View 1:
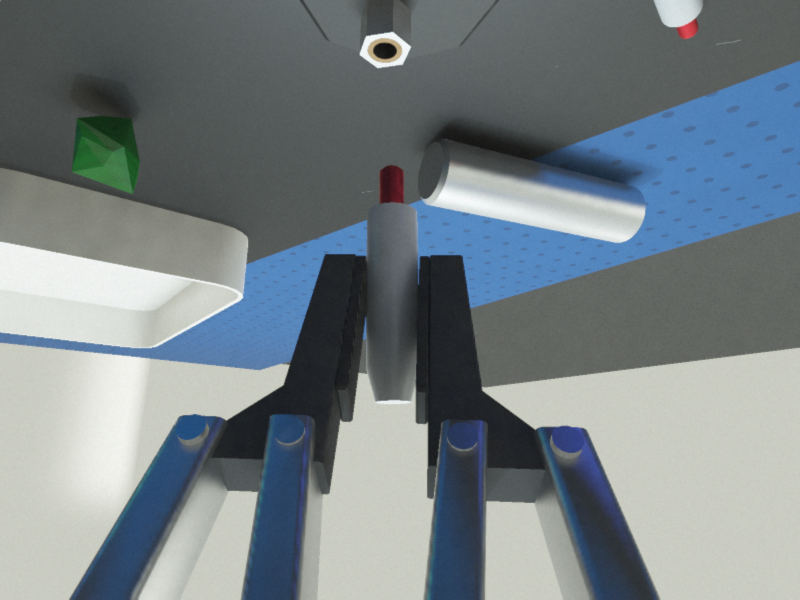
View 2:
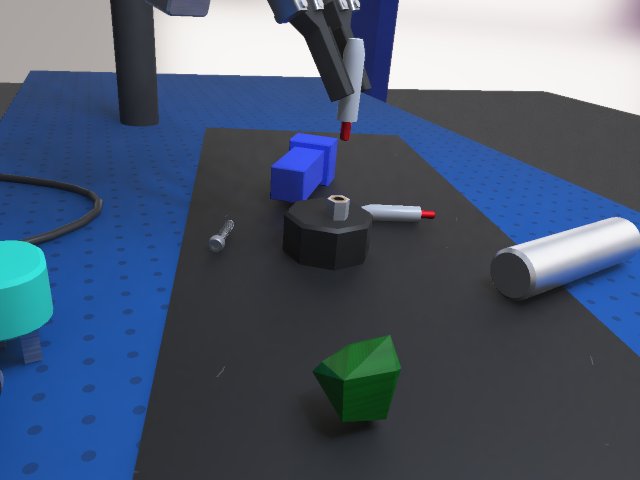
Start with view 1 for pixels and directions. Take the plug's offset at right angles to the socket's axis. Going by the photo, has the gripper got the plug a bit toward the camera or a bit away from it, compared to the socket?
A bit toward the camera, 1.2 mm.
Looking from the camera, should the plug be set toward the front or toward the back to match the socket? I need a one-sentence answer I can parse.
It should be set toward the back.
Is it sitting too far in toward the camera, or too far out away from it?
Too far in toward the camera
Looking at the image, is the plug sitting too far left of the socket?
No
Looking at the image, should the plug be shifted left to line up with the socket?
Yes
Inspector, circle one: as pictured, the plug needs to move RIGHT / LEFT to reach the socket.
Left
